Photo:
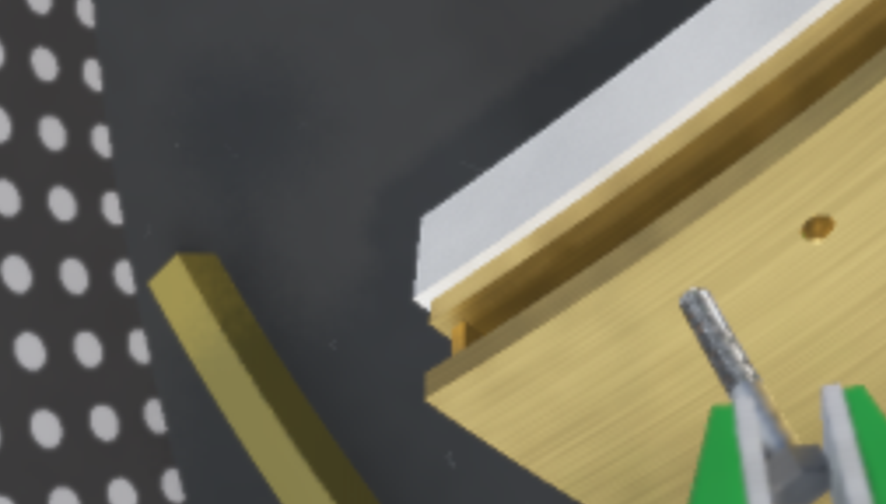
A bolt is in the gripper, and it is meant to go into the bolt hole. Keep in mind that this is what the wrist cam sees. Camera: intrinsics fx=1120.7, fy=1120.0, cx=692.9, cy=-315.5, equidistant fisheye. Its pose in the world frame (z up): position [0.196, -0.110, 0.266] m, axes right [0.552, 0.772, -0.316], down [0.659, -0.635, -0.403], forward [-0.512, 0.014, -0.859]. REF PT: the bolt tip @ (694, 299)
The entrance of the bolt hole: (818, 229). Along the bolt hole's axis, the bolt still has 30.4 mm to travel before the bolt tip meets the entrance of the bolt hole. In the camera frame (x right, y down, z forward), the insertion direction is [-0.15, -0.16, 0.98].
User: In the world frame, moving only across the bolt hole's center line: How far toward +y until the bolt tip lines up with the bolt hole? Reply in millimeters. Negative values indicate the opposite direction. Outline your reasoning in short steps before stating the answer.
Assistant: Move to the right ≈ 17.9 mm, along [0.28, 0.92, -0.27]
Move further from the camera ≈ 21.0 mm, along [0.67, -0.39, -0.63]
y: 17.9 × 0.92 + 21.0 × -0.39 = 8.3 mm
Answer: 8.3
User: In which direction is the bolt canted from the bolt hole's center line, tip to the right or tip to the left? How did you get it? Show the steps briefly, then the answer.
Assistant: Tip at (694, 299)
30 mm back along its center line: (802, 486)
If it were straight, that would be at (743, 492)
The difference has a component of 56.3 px to the right
At about 10.7 px/mm, that's 56.3 / 10.7 = 5.3 mm
Its tail end leans asin(5.3 / 30) = 10° that way, so its tip points to the left
Answer: Left
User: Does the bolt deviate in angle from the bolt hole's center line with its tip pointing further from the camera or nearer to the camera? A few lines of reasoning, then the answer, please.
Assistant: If it were straight, the bolt would be seen about 42° from end-on
It's seen about 46° from end-on
Its tail end leans 46 - 42 = 4° further from the camera, so its tip points nearer to the camera
Answer: Nearer
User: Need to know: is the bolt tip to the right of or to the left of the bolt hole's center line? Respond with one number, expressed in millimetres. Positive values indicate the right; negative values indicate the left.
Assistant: -17.9
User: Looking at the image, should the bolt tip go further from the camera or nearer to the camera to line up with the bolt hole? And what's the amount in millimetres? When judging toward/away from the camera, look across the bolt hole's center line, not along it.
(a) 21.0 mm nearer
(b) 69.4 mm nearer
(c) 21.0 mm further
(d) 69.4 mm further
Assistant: c
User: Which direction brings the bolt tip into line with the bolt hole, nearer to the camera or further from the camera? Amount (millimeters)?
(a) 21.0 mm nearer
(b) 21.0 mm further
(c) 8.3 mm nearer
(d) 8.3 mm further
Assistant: b
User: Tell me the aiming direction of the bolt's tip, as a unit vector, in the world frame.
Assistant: [-0.78, -0.13, -0.61]
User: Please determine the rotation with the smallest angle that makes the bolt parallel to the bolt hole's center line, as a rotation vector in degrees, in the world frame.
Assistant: [5, -8, -5]
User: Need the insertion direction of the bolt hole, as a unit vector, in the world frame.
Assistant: [-0.69, 0.00, -0.73]
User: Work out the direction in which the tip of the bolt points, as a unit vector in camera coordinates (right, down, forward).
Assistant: [-0.34, -0.19, 0.92]
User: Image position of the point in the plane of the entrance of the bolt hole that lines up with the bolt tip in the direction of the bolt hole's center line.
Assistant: (660, 159)
